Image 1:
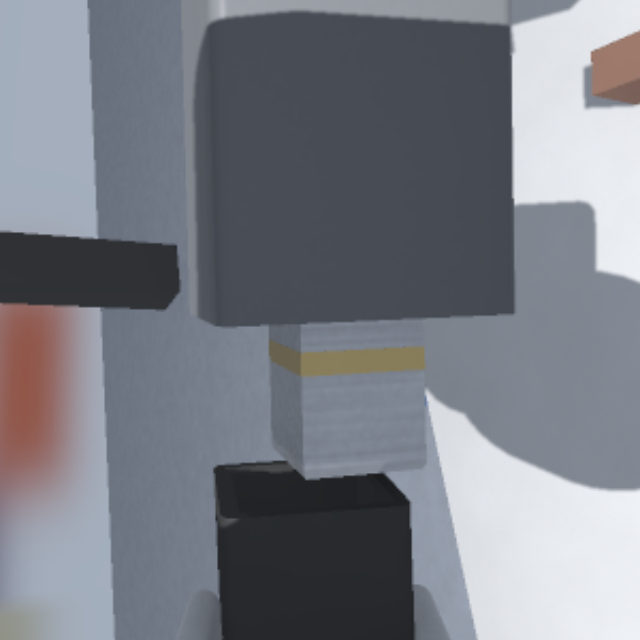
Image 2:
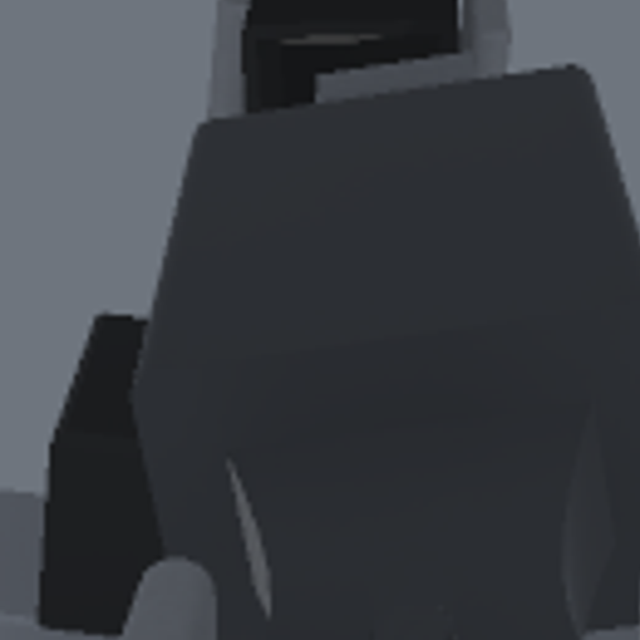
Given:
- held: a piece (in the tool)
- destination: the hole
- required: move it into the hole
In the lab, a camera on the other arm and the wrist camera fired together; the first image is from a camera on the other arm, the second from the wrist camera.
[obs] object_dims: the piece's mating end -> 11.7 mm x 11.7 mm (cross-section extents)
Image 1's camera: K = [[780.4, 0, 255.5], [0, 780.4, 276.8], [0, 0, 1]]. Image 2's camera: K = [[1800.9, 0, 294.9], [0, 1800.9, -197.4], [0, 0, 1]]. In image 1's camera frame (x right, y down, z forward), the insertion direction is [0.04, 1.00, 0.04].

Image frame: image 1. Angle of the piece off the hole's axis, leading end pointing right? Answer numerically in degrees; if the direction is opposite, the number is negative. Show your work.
Leading end at (344, 458)
30 mm back along its center line: (338, 149)
If it were straight, that would be at (333, 149)
The difference has a component of 5.2 px right
At about 10.48 px/mm, that's 5.2 / 10.48 = 0.5 mm
Its rear end leans asin(0.5 / 30) = 1° that way, so its leading end points left
Answer: -1
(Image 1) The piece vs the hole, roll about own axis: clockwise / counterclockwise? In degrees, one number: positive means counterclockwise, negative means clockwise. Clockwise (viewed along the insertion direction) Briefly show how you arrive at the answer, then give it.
Across its leading end, its midline runs from (289, 463) to (398, 454)
Matched to the hole, that would run from (288, 461) to (400, 456)
So it's rolled about 7° counterclockwise
Answer: +7
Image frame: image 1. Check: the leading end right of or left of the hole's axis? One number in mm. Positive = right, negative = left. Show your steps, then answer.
Leading end at (344, 458), hole at (303, 483)
Gap along the axis ≈ 2.0 mm
Pushed straight in, it lands at (345, 479)
Its miss has a component of 42.2 px right
Scale that way ≈ 10.34 px/mm
Offset = 42.2 / 10.34 = 4.1 mm
Answer: +4.1
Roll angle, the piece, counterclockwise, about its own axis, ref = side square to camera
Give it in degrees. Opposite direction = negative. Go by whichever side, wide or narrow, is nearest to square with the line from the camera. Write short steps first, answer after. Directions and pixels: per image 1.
Across its leading end, its midline runs from (289, 463) to (398, 454)
Square to the camera, that would run from (287, 458) to (402, 459)
So it's rolled about 19° counterclockwise
Answer: +19
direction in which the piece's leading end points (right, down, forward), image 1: [0.02, 1.00, 0.03]
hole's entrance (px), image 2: (353, 123)
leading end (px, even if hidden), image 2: (407, 131)
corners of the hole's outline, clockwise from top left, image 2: (263, 45), (436, 41), (442, 201), (272, 204)
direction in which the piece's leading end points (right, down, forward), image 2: [0.04, -0.23, 0.97]
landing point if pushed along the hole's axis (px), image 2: (407, 120)
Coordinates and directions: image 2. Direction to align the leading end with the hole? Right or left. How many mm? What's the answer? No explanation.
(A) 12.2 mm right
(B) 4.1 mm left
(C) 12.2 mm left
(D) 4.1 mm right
B
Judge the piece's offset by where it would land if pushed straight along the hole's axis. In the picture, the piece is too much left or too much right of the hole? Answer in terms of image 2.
Too much right
